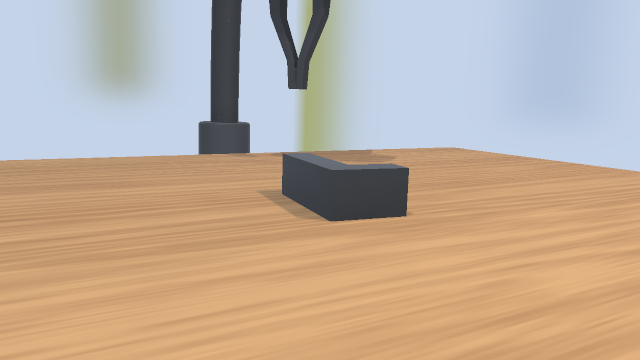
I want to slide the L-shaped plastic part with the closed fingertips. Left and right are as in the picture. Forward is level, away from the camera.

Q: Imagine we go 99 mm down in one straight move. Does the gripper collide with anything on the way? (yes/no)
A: yes
